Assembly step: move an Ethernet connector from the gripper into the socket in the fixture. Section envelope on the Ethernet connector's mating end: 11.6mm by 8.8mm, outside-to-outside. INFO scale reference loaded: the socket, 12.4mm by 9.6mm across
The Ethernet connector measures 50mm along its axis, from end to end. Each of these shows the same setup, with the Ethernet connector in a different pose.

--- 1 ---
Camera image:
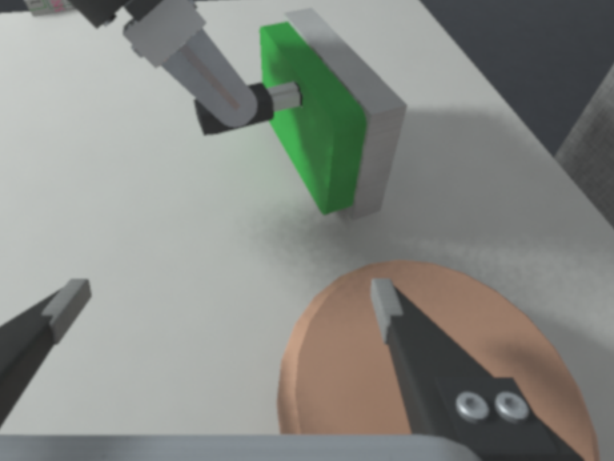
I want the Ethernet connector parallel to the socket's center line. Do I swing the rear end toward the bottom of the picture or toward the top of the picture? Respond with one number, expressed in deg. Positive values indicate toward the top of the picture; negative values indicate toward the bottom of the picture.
0
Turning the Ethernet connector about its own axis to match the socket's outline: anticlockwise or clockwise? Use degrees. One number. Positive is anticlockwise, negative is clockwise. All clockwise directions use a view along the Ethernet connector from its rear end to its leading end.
0
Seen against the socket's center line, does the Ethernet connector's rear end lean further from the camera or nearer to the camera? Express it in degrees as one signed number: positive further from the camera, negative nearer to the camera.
0
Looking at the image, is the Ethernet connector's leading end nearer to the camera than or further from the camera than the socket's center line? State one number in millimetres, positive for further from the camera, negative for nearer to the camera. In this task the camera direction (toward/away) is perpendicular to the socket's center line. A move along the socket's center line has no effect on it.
0
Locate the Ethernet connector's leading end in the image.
x=295, y=93

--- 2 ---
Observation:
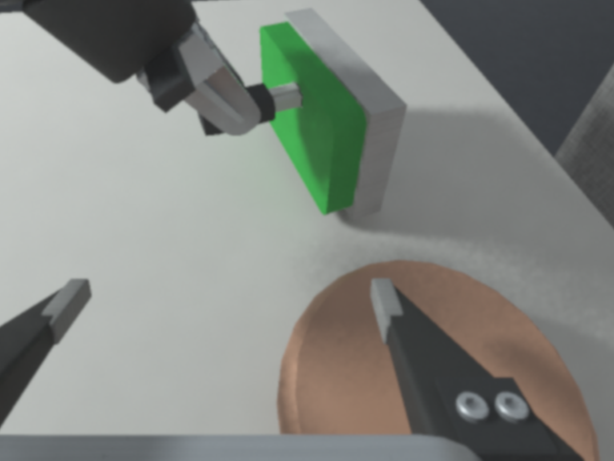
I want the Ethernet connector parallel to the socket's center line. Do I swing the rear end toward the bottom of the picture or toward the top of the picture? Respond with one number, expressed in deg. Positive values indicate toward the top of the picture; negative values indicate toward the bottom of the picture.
0
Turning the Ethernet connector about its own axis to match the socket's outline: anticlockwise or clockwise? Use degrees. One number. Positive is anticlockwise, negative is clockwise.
0
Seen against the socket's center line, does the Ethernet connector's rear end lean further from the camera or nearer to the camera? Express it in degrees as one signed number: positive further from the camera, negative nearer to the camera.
0
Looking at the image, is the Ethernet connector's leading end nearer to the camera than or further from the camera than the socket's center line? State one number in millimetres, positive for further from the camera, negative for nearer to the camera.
0
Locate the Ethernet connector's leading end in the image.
x=297, y=94

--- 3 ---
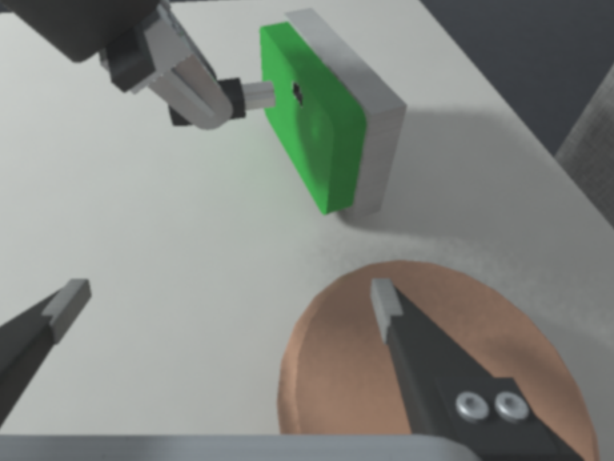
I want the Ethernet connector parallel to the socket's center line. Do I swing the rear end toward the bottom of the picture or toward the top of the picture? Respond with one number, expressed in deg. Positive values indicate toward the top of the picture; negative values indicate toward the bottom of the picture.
-6
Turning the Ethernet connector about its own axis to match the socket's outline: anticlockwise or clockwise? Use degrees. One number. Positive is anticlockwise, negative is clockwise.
10
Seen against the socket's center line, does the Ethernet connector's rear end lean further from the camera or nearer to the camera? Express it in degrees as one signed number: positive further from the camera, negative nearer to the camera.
7
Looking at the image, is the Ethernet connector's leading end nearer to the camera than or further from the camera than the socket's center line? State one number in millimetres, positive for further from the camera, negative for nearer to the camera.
-2
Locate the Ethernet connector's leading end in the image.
x=273, y=93

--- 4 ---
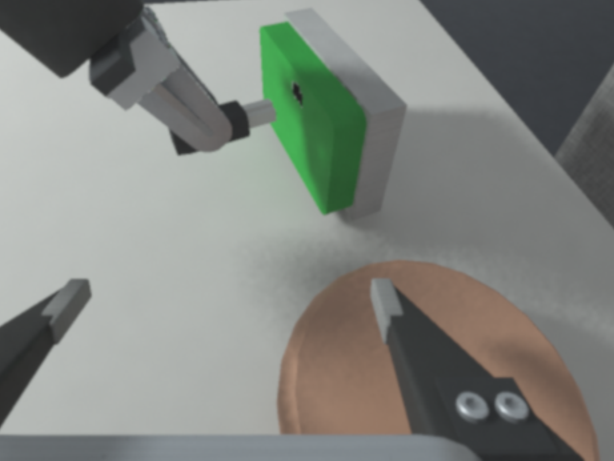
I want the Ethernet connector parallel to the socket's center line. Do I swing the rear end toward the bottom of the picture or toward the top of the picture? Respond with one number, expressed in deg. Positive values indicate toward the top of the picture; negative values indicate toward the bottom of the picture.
1
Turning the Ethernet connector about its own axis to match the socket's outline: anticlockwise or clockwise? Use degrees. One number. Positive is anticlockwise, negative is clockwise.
-9
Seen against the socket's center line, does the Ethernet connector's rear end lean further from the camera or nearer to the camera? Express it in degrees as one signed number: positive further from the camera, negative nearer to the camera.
-2
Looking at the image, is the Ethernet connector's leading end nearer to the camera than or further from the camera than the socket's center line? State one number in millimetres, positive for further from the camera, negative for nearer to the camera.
-1
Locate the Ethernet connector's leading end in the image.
x=271, y=110
